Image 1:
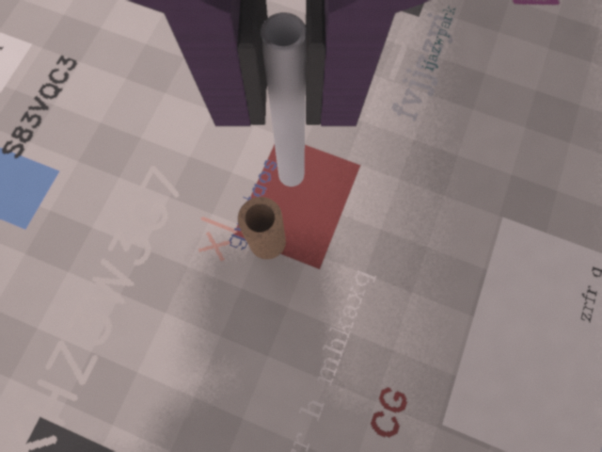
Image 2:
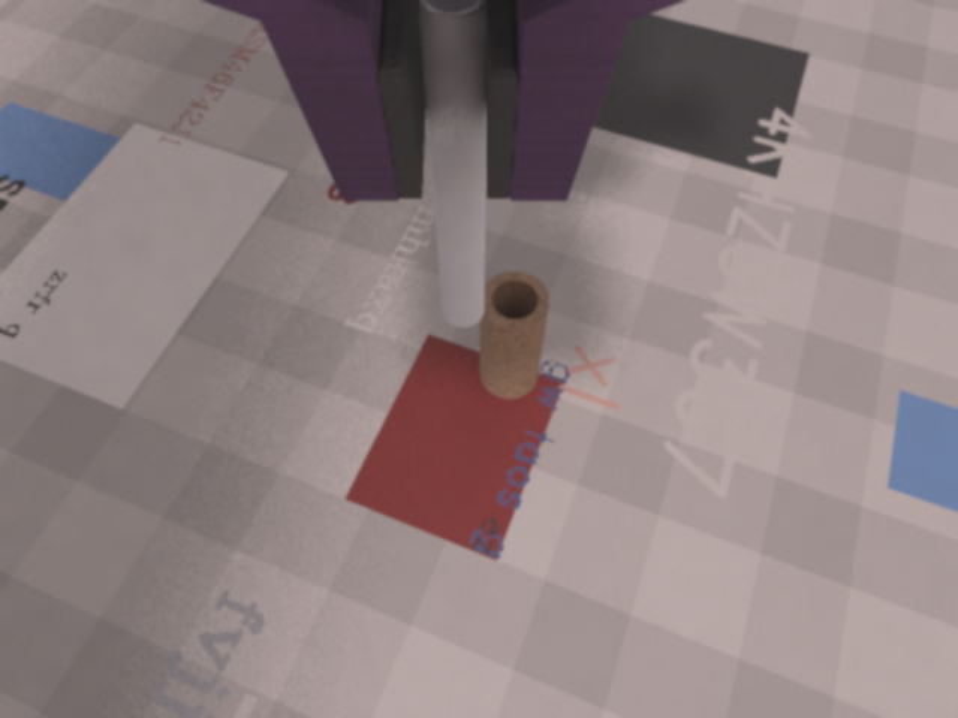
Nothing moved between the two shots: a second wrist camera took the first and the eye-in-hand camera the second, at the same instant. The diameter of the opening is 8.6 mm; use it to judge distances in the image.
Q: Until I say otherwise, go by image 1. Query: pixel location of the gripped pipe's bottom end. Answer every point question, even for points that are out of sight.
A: [291, 174]
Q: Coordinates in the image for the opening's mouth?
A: [259, 218]
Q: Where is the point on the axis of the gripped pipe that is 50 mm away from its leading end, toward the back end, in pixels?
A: [284, 55]
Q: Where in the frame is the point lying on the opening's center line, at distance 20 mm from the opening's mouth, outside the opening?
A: [252, 194]
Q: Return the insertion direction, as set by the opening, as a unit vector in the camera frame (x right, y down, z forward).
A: [0.00, 0.26, 0.96]
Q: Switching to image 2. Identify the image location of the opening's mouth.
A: [514, 299]
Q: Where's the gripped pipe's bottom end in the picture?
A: [463, 309]
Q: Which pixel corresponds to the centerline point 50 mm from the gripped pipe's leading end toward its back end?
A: [454, 45]
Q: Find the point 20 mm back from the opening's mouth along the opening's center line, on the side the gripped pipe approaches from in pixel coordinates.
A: [520, 230]
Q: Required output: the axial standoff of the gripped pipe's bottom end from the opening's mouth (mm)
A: 11 mm
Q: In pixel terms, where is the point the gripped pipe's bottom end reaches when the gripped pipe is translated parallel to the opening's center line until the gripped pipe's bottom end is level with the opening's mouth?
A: [464, 341]
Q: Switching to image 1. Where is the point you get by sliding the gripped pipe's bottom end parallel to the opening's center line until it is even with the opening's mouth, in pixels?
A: [292, 188]
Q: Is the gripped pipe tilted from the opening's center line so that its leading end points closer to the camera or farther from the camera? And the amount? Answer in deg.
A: 0°
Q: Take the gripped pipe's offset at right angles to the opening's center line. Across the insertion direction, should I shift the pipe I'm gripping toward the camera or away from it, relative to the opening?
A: I should shift it toward the camera.
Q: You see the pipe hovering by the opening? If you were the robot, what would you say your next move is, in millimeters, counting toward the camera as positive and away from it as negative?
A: +7 mm
